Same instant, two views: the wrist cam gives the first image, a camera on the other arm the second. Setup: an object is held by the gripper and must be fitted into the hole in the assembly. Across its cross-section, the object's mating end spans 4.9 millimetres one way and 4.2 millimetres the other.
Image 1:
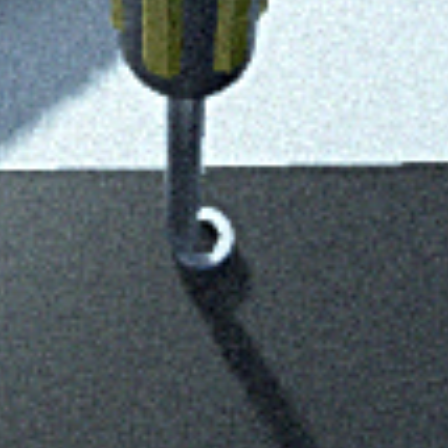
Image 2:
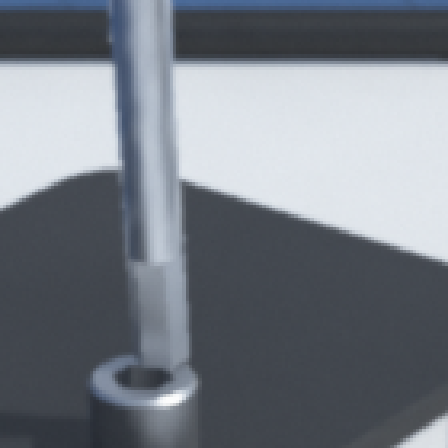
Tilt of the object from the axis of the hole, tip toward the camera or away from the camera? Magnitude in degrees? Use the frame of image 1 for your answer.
Away, 2°
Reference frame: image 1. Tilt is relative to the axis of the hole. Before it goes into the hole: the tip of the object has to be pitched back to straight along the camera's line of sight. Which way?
Toward the lens
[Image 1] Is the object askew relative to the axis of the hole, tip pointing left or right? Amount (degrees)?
Left, 1°
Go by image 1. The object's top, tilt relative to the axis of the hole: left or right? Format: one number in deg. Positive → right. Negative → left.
1
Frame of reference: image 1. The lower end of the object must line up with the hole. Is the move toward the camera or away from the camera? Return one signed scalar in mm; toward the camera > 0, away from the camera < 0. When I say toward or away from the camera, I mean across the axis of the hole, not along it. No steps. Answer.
-0.4
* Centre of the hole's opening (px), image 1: (202, 236)
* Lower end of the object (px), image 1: (181, 239)
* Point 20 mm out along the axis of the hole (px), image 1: (201, 183)
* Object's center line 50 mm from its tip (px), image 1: (185, 102)
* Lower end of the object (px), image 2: (161, 360)
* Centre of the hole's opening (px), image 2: (142, 377)
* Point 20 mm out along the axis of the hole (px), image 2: (138, 152)
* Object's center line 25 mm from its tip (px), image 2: (144, 78)
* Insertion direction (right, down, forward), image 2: [-0.01, 0.82, 0.58]
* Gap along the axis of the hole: 0.2 mm
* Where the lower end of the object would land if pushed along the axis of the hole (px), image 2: (161, 362)
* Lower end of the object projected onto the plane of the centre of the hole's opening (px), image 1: (181, 240)
